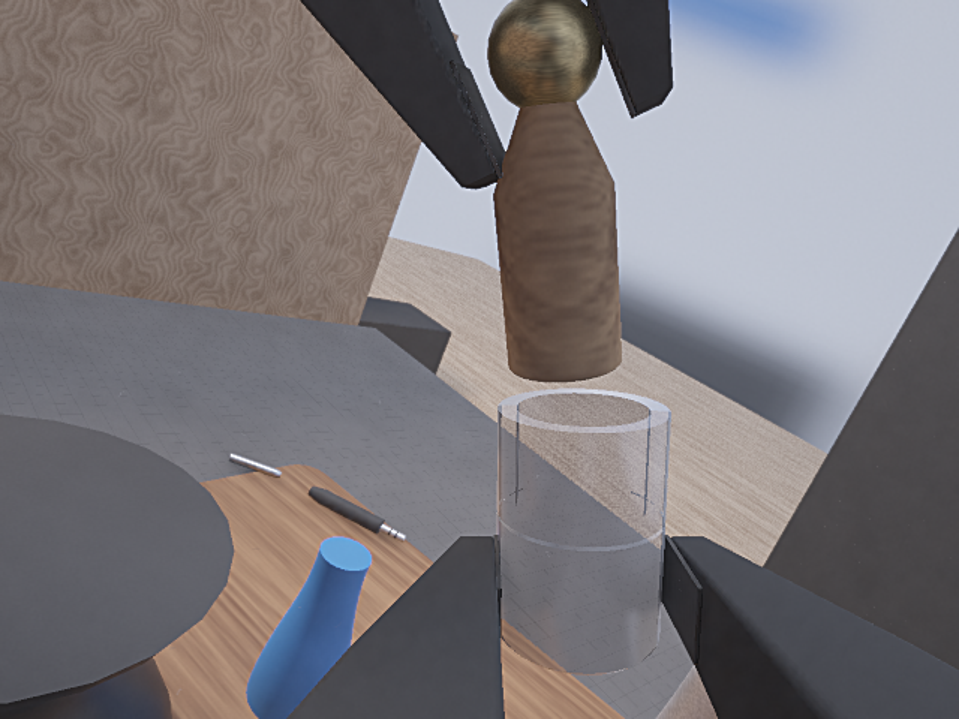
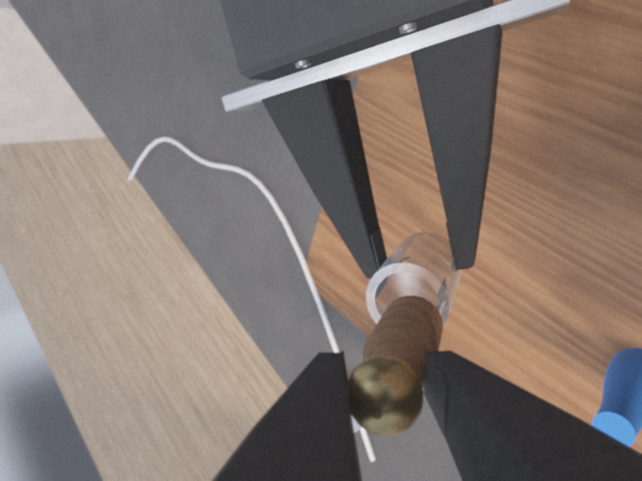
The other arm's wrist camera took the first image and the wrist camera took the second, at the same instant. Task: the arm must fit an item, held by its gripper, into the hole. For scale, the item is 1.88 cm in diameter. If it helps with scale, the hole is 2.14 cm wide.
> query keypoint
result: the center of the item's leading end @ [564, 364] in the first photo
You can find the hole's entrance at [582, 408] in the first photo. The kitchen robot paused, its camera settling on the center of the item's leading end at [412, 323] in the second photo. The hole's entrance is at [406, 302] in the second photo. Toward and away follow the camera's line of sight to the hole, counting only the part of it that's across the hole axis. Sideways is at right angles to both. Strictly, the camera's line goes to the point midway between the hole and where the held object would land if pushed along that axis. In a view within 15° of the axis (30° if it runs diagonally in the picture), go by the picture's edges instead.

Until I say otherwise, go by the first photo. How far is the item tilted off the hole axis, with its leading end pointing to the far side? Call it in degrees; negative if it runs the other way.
+7
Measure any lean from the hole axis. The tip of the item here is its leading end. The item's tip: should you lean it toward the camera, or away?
toward
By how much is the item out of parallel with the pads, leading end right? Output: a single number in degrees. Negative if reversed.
-19
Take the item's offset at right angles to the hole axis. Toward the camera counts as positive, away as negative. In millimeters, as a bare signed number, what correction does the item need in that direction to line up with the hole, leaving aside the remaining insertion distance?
4
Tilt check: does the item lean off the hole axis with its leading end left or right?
right
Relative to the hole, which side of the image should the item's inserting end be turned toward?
Left
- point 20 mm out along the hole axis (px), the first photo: [586, 284]
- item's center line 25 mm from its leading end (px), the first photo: [554, 212]
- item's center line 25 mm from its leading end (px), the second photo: [400, 354]
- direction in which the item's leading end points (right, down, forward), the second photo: [0.31, -0.16, 0.94]
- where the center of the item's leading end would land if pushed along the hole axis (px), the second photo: [416, 315]
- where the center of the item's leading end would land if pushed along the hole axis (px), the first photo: [563, 400]
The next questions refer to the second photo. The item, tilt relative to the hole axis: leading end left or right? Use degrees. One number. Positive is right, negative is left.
-1
